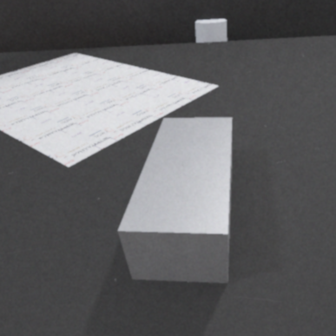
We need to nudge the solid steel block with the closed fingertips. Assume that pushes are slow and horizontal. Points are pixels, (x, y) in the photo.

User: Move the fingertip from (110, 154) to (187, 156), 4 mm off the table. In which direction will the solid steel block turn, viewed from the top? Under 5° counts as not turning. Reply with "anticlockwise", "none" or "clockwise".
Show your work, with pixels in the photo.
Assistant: In the photo, it goes mostly right.
The center of mass is at (190, 185). Projected to the push's height, it's at (191, 202).
The push's line passes above the center of mass.
Pushing right, above the center of mass, turns it clockwise.
Answer: clockwise
